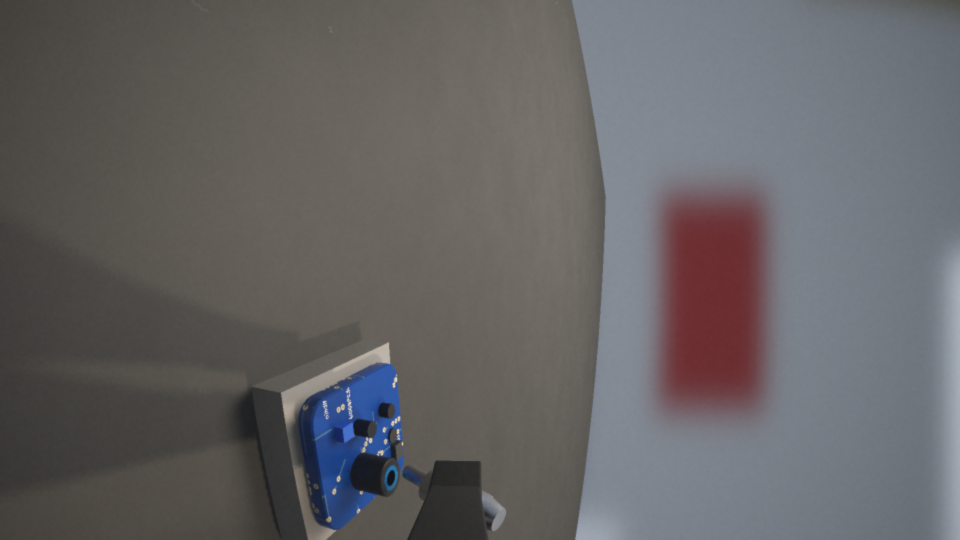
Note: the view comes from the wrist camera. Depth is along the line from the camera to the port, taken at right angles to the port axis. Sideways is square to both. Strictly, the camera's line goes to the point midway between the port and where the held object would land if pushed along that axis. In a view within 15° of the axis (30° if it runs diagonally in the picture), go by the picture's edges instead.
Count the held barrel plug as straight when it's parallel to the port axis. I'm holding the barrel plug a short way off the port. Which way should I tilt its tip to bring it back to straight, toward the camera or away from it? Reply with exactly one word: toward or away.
toward

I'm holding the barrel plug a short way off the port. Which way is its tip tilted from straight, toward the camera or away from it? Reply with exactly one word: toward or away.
away

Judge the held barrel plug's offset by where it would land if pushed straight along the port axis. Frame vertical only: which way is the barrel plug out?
Toward the top

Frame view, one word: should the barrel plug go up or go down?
down

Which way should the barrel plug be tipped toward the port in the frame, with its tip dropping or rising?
dropping

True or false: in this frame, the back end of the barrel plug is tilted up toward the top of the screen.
False

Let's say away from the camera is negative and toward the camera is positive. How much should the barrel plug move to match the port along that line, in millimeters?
+3.5 mm

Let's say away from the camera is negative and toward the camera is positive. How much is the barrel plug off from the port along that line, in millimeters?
-3.5 mm
